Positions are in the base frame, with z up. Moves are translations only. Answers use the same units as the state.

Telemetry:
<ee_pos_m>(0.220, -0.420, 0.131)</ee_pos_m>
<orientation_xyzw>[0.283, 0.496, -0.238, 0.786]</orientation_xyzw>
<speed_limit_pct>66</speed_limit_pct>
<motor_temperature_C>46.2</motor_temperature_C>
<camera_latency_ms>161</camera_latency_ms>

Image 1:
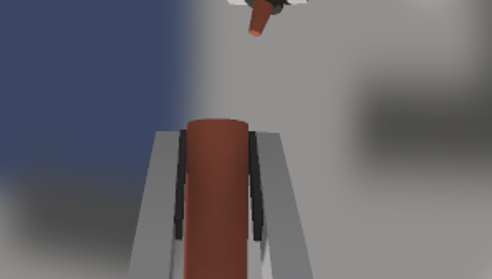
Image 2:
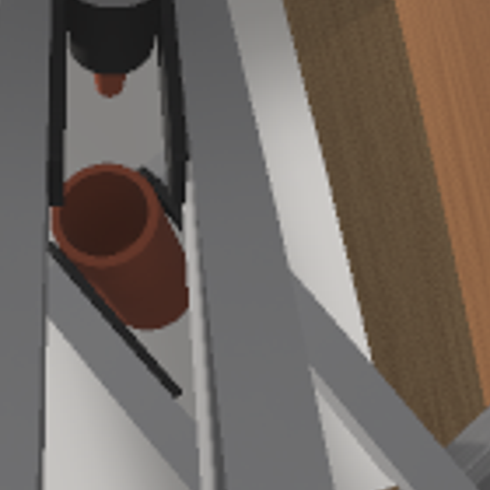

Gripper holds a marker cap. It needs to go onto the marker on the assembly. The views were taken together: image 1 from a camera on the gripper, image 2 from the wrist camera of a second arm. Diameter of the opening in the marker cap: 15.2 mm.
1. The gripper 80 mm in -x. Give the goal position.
(0.140, -0.420, 0.131)
